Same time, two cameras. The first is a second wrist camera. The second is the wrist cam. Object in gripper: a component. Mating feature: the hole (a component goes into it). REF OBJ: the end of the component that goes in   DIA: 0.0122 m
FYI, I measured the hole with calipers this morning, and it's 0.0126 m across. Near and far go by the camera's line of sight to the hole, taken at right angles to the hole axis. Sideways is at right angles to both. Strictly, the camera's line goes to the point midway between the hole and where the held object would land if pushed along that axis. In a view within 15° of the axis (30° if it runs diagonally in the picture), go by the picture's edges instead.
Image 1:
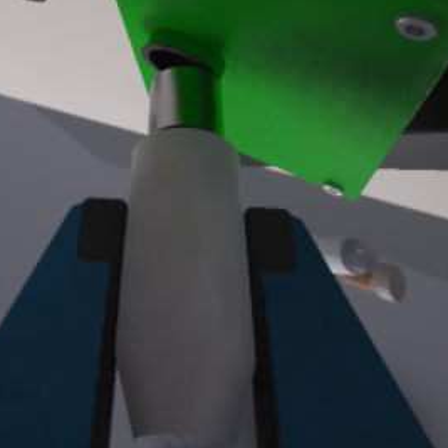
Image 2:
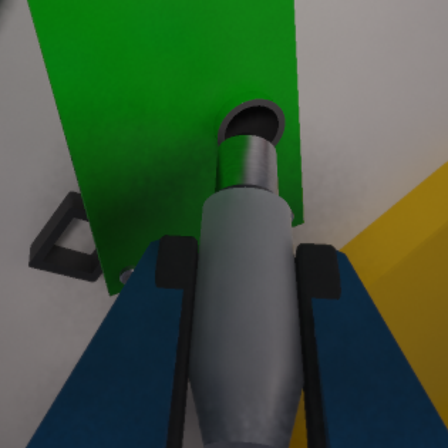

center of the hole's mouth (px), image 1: (179, 68)
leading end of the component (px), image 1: (186, 79)
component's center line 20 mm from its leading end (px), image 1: (185, 199)
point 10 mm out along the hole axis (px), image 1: (157, 121)
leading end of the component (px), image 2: (246, 145)
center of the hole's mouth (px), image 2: (252, 130)
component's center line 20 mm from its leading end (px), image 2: (246, 246)
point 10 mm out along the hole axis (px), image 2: (271, 162)
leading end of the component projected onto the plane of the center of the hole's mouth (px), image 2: (243, 139)
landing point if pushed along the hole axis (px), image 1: (190, 69)

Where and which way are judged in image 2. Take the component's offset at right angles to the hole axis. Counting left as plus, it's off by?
3 mm

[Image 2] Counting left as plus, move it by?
-3 mm

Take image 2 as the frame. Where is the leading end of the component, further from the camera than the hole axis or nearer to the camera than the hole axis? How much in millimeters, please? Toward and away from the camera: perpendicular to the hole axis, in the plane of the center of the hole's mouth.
1 mm further

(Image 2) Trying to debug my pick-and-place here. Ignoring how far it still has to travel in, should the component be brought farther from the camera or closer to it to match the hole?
Closer

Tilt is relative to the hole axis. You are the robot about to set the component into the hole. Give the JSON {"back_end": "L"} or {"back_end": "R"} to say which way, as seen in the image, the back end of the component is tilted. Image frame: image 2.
{"back_end": "L"}

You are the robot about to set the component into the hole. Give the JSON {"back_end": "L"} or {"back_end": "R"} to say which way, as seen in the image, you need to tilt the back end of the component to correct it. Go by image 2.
{"back_end": "R"}

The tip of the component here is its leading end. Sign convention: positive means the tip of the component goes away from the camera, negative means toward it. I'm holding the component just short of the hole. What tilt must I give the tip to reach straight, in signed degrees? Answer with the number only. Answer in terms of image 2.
6

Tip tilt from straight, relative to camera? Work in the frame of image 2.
6° toward the camera.

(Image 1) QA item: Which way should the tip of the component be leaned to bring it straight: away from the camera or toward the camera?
The tip should be leaned 19° toward the camera.

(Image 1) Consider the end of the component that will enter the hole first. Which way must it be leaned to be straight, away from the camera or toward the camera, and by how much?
Toward the camera, 19°
